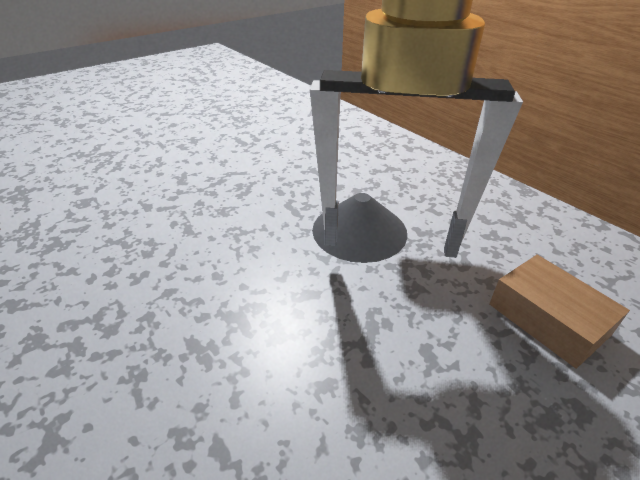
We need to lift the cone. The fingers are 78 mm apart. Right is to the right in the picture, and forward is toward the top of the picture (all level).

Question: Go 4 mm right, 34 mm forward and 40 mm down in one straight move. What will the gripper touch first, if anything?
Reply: The cone
